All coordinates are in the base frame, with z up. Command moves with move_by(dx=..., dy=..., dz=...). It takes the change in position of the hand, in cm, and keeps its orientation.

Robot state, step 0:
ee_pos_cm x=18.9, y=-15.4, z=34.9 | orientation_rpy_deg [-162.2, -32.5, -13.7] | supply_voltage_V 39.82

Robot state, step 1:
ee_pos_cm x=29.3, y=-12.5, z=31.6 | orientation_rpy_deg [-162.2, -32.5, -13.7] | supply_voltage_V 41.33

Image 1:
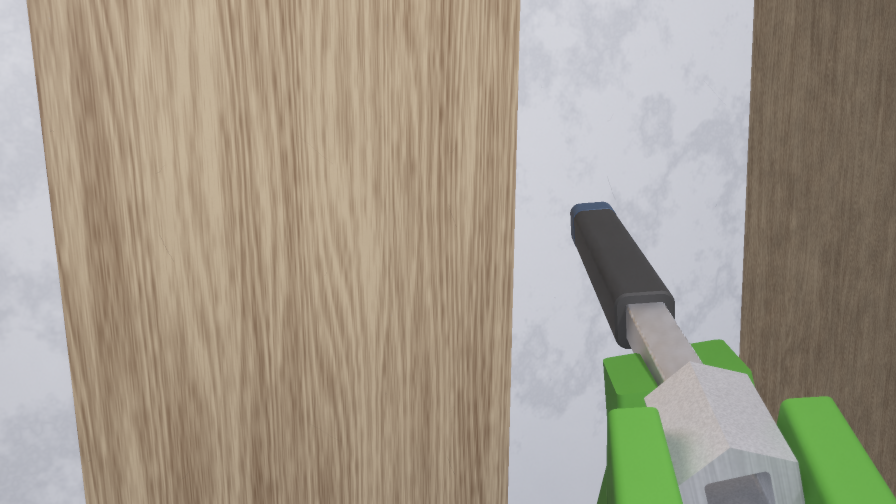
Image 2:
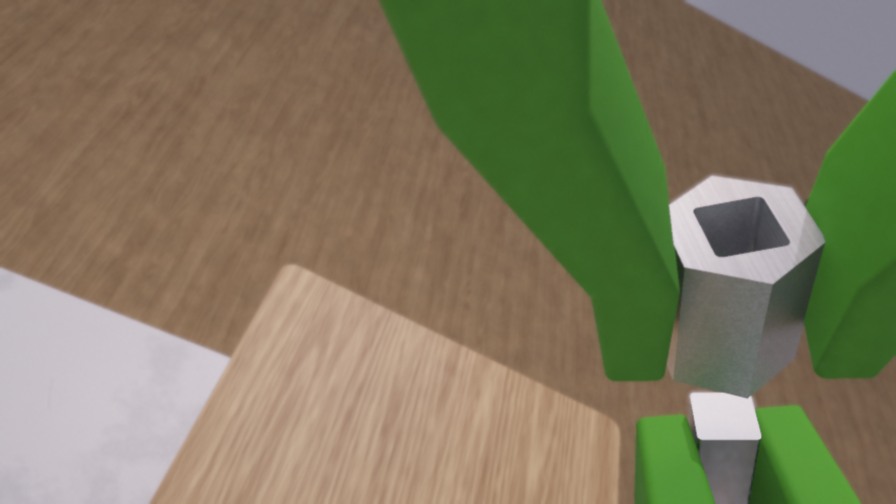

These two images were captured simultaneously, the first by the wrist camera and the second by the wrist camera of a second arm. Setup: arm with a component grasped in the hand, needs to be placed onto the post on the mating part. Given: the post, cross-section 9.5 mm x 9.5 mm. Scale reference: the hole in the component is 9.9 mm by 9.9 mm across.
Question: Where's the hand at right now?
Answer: x=29.3, y=-12.5, z=31.6
